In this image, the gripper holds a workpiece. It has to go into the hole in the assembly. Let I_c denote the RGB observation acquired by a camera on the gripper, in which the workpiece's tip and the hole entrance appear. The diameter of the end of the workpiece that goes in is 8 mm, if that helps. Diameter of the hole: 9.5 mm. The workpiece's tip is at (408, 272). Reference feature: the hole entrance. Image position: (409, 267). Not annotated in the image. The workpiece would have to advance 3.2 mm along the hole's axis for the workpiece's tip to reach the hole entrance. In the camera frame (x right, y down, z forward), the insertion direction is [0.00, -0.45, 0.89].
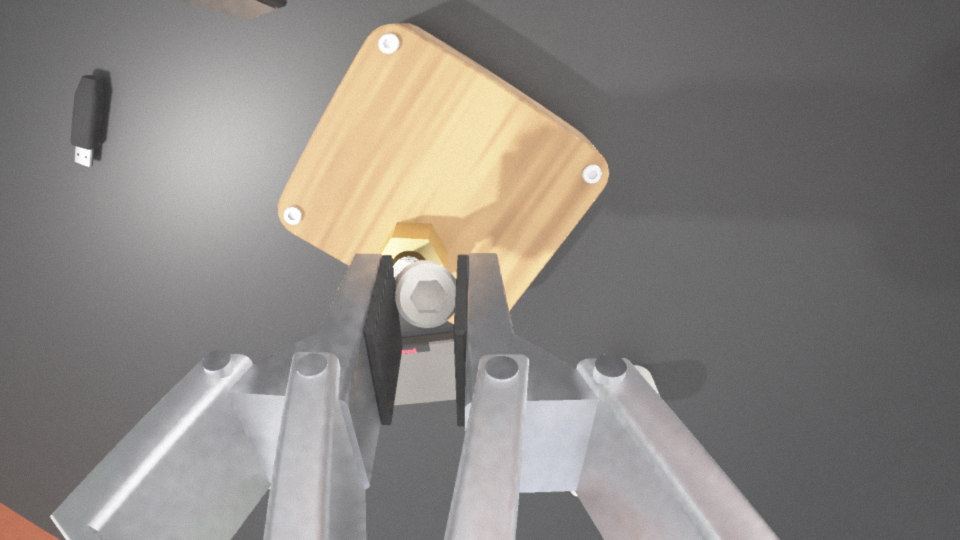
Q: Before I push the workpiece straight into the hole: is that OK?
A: No. Swing the workpiece's back end 8 degrees to the left and 21 degrees further from the camera, pivoting on its tip. Then slide it straight in.
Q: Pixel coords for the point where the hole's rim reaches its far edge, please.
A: (405, 283)
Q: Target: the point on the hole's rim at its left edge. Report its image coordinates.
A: (391, 262)
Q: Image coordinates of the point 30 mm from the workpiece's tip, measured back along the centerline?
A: (425, 293)
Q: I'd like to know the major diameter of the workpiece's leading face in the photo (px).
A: 31 px
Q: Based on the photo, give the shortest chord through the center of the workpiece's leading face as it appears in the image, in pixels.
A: 30 px
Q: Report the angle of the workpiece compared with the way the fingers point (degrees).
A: 30 degrees
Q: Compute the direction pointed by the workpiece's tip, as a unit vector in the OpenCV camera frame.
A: [-0.24, -0.14, 0.96]
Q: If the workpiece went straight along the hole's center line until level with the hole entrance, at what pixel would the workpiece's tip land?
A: (409, 266)
